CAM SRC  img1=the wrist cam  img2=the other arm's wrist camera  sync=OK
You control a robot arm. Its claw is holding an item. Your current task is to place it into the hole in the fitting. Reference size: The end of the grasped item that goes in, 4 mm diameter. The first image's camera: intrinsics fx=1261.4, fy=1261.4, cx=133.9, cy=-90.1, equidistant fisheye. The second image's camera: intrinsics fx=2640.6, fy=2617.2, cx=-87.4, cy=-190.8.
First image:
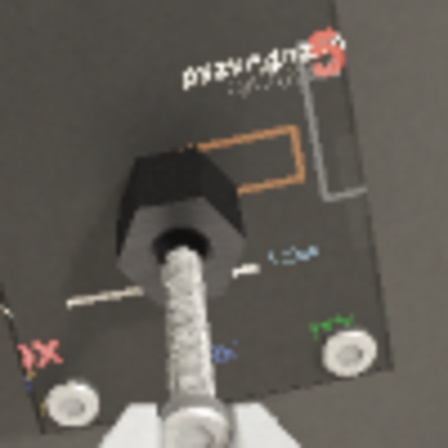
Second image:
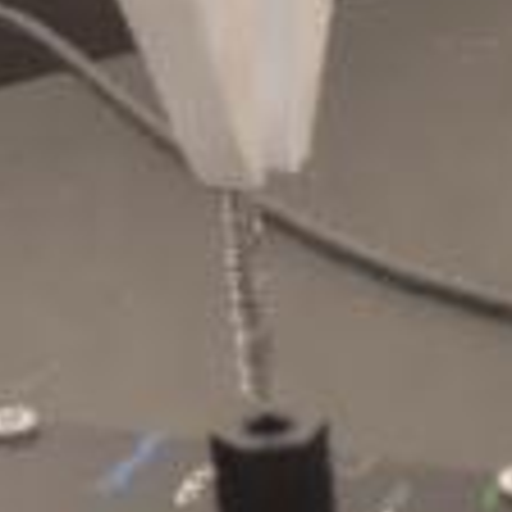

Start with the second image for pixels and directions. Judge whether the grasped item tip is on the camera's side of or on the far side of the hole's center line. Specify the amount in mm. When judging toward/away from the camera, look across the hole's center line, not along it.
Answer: Far side, 0.3 mm
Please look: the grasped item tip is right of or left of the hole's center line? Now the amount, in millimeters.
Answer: Left, 0.4 mm
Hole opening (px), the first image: [181, 253]
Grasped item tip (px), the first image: [182, 264]
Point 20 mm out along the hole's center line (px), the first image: [188, 352]
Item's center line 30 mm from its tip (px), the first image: [194, 431]
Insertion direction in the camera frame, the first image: [0.00, -0.21, 0.98]
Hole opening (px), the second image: [267, 424]
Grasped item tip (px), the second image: [260, 396]
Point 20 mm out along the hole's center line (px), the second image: [250, 265]
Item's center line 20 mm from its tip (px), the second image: [244, 237]
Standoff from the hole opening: 3.4 mm
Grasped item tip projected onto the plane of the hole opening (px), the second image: [263, 423]
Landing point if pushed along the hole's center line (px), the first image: [181, 249]
